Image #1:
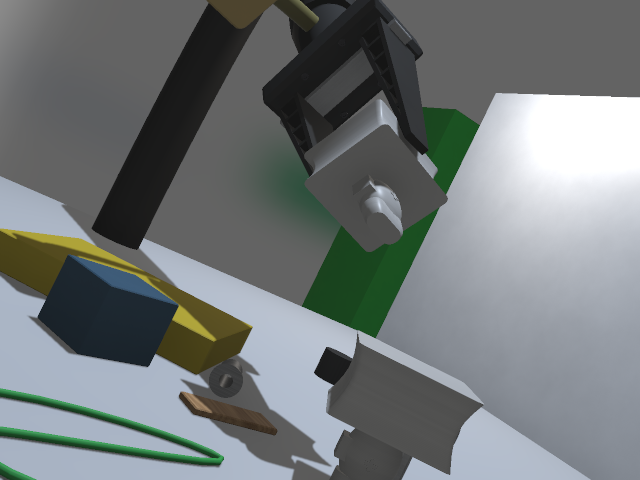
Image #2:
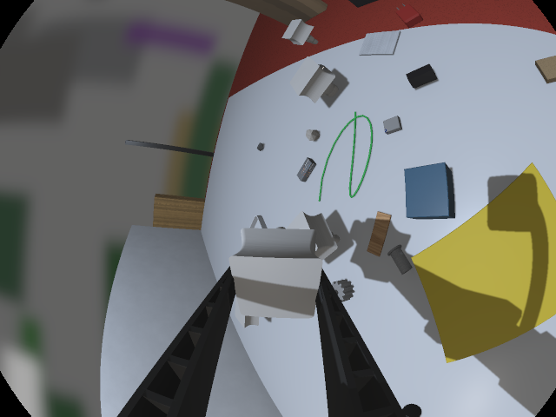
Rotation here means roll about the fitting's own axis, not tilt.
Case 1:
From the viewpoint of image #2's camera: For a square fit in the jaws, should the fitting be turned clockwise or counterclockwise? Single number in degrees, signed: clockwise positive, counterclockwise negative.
4
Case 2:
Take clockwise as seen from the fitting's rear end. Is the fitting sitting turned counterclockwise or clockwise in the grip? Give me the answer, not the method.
counterclockwise
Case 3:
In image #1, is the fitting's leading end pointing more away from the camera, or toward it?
toward
